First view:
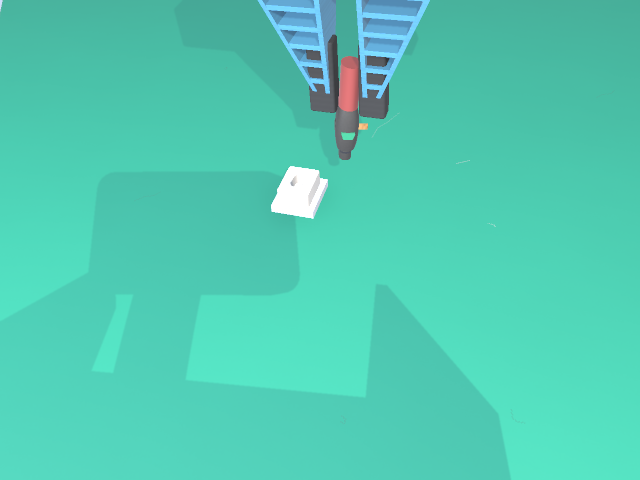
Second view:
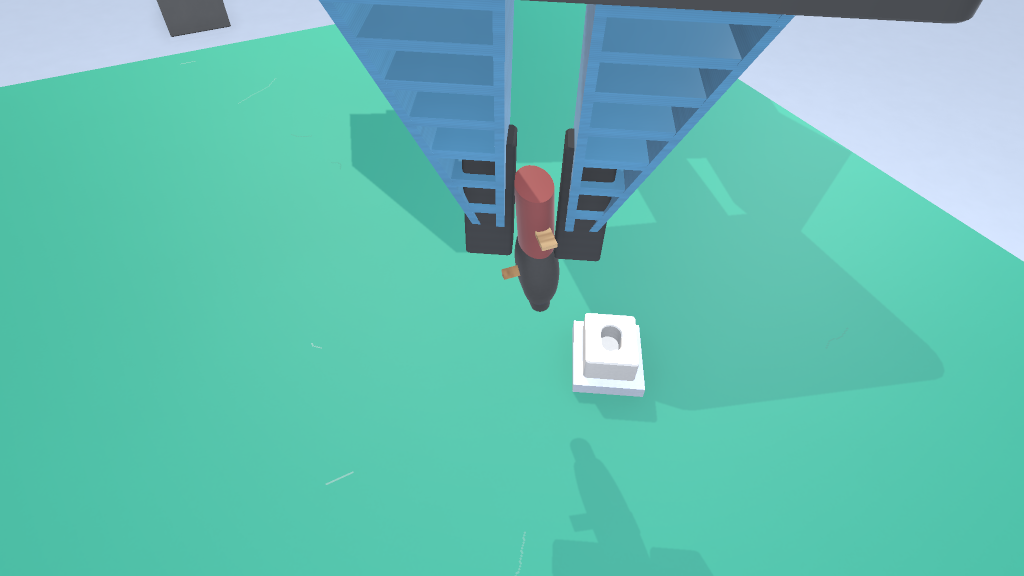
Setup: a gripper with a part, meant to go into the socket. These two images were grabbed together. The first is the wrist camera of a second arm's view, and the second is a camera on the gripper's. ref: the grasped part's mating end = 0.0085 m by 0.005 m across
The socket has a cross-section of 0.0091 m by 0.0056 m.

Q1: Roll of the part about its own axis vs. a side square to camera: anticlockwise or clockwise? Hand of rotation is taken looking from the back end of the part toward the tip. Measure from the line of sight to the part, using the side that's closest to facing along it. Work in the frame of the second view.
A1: anticlockwise
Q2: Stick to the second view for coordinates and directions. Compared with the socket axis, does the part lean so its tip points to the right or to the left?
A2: right
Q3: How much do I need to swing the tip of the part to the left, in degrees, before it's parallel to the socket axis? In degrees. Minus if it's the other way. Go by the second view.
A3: +3
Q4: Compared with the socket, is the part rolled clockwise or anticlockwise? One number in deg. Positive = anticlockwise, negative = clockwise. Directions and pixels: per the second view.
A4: +21
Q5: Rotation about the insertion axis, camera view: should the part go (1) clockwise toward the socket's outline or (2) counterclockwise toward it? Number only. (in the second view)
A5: 1
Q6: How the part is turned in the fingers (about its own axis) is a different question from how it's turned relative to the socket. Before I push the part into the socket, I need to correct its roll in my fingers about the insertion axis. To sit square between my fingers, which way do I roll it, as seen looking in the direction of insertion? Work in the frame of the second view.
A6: Clockwise
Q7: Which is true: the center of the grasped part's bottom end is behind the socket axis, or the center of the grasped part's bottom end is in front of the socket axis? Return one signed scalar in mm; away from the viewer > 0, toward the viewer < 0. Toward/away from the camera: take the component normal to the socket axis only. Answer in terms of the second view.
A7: -4.5
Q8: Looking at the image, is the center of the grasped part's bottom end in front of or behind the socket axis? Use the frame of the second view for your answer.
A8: in front
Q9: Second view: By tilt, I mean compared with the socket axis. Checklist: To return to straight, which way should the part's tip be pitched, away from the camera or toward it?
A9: The tip should be pitched 7° toward the camera.
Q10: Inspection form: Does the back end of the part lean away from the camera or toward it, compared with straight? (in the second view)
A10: The back end leans 7° toward the camera.
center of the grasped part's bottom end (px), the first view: (344, 155)
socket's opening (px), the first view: (298, 180)
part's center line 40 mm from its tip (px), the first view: (351, 65)
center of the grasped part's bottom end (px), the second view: (538, 299)
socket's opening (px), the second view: (611, 337)
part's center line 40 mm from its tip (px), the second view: (534, 188)
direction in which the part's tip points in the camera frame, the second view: [0.06, 0.59, 0.81]
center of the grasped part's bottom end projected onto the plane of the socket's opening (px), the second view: (534, 337)
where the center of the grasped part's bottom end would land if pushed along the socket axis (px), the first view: (345, 184)
